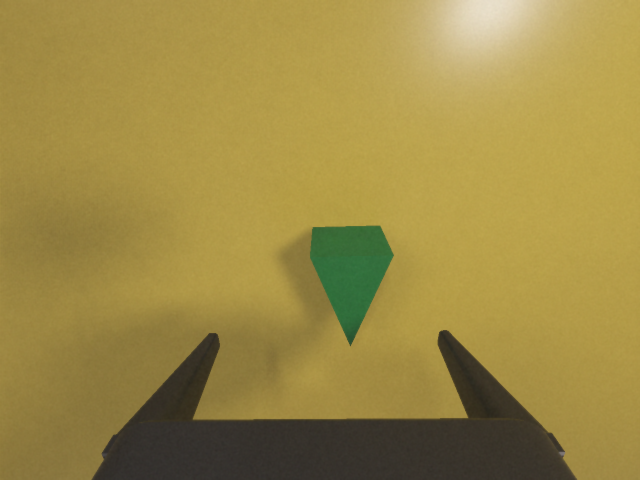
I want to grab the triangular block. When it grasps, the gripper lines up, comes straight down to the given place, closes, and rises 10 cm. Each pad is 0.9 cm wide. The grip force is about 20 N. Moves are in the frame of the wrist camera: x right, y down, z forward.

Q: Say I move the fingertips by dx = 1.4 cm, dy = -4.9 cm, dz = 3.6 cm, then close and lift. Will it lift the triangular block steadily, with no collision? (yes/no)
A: no
